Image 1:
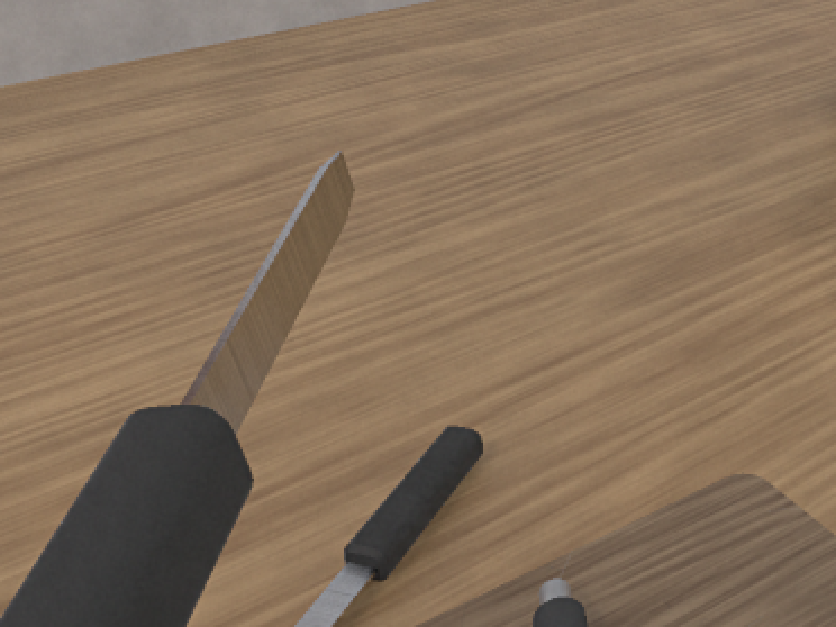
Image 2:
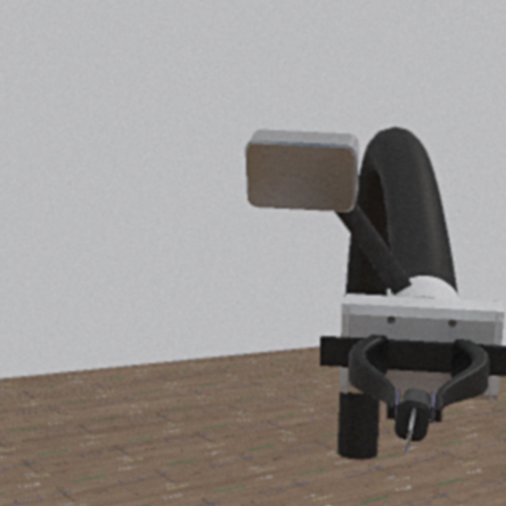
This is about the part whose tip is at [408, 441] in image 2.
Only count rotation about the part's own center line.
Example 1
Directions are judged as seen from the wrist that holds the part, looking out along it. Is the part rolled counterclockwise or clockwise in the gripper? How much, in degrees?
counterclockwise, 8 degrees

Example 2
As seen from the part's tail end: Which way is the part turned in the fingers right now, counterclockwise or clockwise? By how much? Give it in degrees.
counterclockwise, 8 degrees

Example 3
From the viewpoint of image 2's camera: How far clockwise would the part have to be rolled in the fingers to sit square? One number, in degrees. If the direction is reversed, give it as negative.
-8
